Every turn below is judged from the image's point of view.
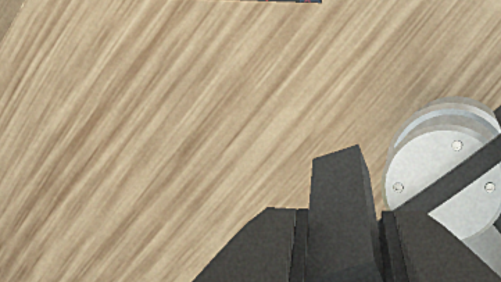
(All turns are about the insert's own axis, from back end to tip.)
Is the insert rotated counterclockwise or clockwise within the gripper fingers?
counterclockwise
